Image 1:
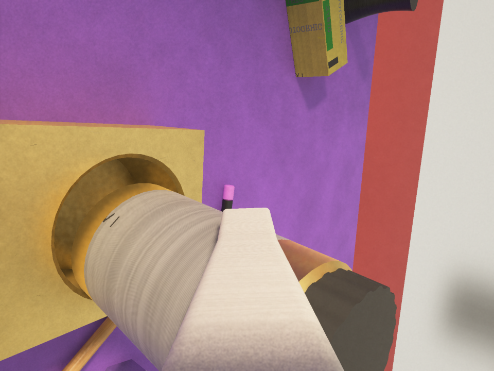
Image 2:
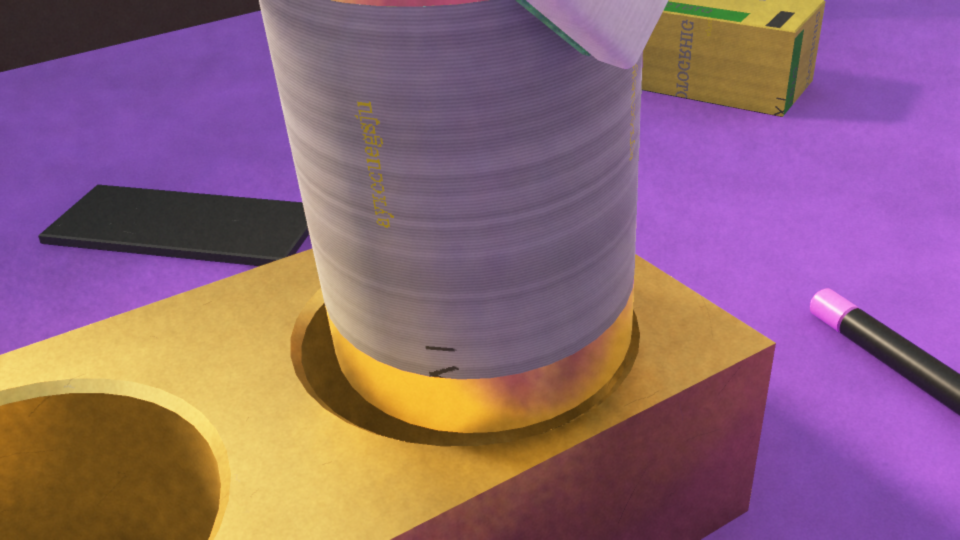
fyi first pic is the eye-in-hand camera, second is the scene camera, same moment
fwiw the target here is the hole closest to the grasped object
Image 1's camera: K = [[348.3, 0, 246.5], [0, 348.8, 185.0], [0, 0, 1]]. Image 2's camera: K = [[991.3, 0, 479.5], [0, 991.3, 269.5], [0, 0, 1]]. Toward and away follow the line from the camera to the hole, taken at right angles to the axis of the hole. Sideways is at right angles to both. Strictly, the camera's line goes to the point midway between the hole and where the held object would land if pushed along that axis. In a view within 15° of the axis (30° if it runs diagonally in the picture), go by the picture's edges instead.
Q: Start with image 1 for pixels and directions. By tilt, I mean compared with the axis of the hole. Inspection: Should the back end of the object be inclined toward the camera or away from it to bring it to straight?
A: The back end should be inclined 2.6° away from the camera.
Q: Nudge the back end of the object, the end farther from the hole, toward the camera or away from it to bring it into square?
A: Away from it
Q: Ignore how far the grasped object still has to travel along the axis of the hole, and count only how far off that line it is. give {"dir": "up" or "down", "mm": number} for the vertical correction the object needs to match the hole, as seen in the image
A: {"dir": "up", "mm": 5}
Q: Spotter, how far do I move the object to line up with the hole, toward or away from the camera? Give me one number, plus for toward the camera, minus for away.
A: +4 mm
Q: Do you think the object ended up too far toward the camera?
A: No
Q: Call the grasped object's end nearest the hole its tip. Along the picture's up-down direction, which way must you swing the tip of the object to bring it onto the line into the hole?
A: Downward
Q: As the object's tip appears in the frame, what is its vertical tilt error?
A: Tip tilted up
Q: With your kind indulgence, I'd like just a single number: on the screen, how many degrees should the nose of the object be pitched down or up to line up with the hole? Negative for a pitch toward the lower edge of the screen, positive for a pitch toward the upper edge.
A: -5.7°
